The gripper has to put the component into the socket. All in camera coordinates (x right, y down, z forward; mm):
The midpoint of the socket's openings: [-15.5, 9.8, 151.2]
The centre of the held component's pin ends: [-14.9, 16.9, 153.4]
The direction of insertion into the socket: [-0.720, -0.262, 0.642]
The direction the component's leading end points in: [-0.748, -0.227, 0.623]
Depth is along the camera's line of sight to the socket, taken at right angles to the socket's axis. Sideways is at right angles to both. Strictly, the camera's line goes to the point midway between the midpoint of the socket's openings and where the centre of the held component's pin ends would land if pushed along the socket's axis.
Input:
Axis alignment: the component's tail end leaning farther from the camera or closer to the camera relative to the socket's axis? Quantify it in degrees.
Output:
Farther, 1°
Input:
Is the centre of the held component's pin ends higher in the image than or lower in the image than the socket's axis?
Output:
Lower
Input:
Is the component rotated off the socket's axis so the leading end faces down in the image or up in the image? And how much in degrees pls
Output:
Down, 3°
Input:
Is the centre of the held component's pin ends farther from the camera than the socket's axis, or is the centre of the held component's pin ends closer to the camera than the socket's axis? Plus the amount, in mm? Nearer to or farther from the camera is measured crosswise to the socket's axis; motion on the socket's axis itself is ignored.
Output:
Farther, 4.6 mm
